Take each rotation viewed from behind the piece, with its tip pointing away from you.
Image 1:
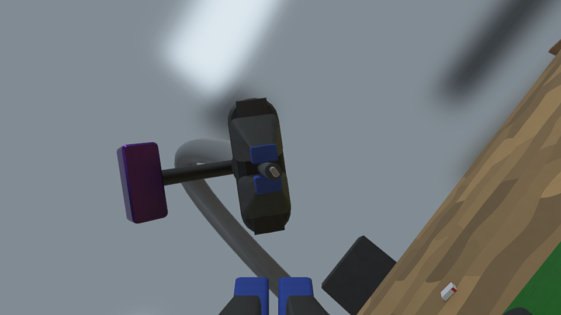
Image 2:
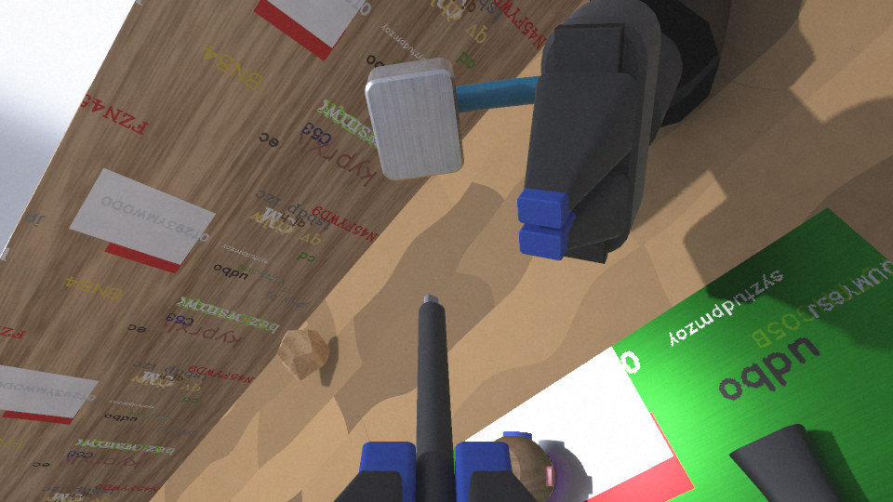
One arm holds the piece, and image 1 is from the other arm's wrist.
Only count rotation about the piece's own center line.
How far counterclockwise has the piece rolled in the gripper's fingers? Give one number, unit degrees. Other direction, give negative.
-26
